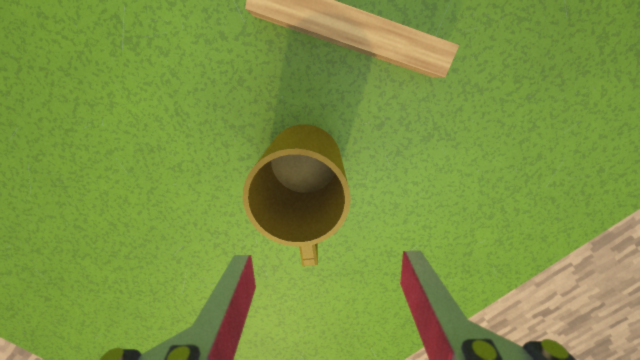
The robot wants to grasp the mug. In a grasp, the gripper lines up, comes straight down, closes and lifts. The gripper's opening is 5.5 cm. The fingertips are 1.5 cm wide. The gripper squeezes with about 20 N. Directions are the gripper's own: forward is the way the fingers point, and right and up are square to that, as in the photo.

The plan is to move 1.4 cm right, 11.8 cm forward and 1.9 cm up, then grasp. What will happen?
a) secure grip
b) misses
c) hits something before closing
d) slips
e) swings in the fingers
c
